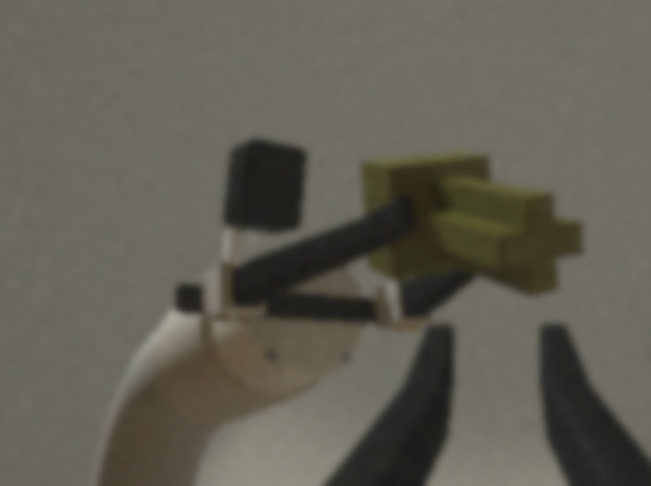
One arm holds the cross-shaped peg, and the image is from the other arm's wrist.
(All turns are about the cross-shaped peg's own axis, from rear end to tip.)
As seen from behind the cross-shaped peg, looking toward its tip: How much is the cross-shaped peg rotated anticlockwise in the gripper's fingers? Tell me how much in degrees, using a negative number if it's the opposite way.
-16
